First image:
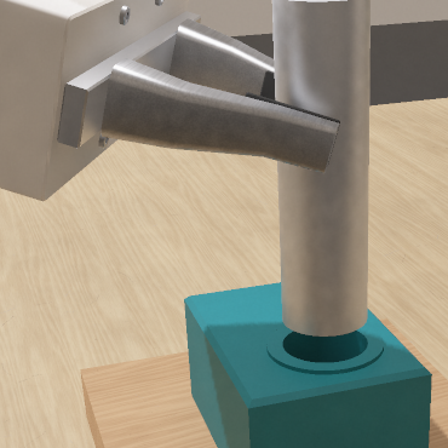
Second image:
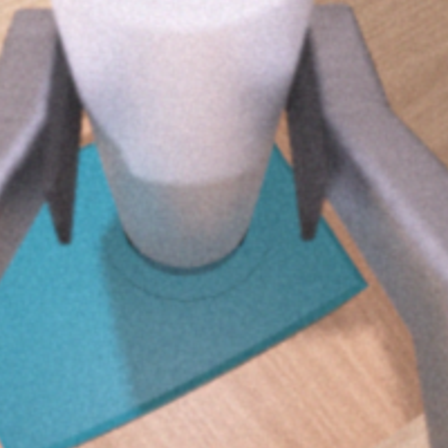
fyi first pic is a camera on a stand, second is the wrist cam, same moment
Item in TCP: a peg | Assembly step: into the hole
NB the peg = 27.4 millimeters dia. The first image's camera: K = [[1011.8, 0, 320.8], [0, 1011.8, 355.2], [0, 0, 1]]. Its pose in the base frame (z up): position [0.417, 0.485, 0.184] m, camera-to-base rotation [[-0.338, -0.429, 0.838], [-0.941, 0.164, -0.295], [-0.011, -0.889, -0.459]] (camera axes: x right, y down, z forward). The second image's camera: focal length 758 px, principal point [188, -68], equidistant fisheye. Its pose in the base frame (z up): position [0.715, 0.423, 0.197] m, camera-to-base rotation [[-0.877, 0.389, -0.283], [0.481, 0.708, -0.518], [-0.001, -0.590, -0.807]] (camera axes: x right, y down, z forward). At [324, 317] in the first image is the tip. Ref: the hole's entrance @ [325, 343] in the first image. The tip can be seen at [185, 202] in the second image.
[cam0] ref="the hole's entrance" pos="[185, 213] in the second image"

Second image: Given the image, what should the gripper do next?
It's lined up and straight, so guide it straight in.
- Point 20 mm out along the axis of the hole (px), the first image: [324, 286]
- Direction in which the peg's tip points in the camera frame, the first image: [0.01, 0.89, 0.46]
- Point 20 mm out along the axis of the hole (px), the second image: [185, 187]
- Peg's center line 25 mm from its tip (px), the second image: [185, 164]
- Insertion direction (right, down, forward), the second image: [0.00, 0.59, 0.81]
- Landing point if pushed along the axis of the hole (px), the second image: [186, 214]
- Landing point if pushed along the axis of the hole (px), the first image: [325, 343]

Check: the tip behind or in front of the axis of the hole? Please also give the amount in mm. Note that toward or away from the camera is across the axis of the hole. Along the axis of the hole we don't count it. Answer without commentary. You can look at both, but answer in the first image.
0 mm
